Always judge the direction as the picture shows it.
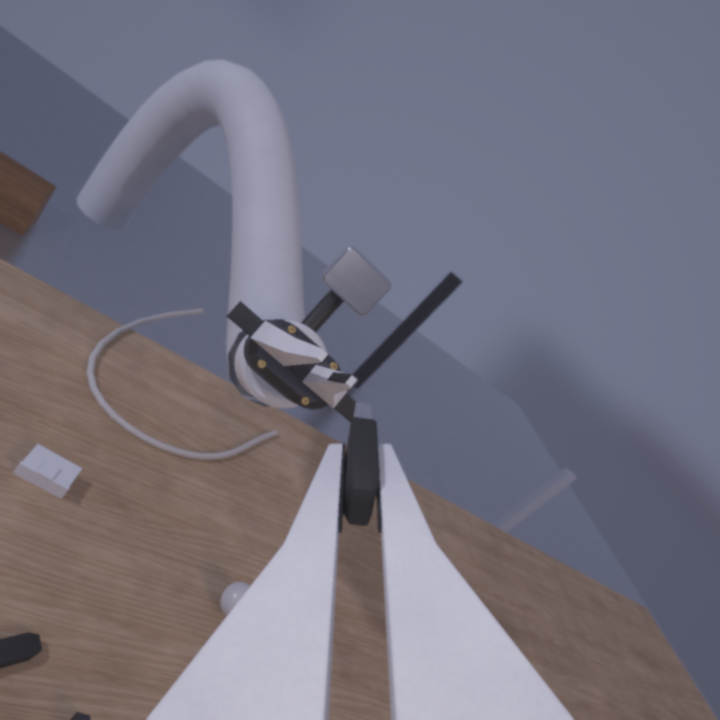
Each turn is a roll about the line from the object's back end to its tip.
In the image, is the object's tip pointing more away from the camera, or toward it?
Away
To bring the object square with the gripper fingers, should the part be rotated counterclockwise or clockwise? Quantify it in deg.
8° counterclockwise
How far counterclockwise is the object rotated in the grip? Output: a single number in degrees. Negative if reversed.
-8
